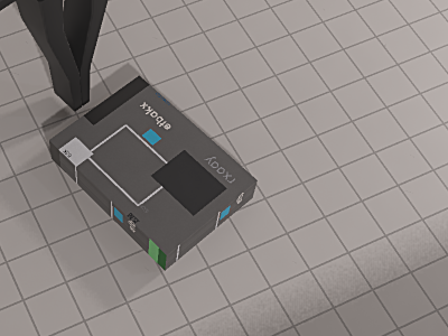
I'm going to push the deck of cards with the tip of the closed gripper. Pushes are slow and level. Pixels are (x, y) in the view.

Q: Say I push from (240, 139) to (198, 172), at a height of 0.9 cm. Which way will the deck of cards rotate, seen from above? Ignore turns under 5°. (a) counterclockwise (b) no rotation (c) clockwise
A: c
